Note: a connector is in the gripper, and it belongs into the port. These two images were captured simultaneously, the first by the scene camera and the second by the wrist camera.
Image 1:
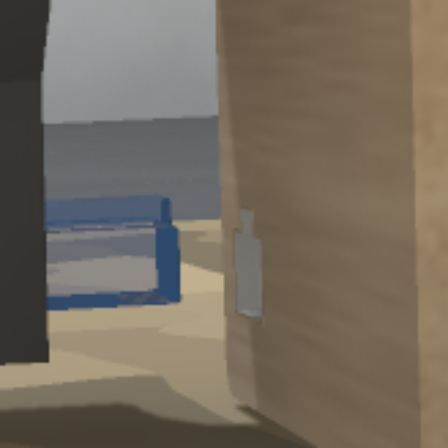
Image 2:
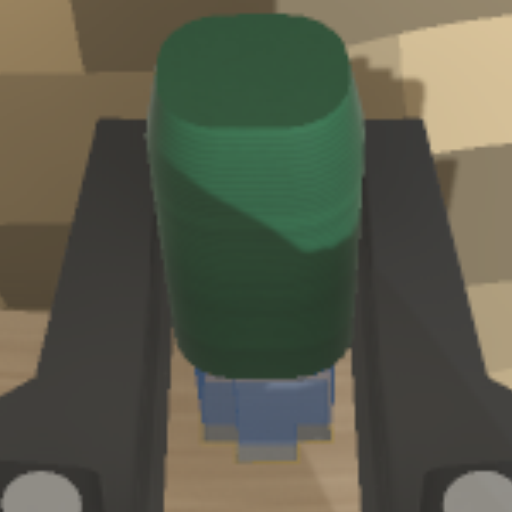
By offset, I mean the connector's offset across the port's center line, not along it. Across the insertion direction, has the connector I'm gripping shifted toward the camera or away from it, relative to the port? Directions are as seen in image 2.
It has shifted toward the camera.
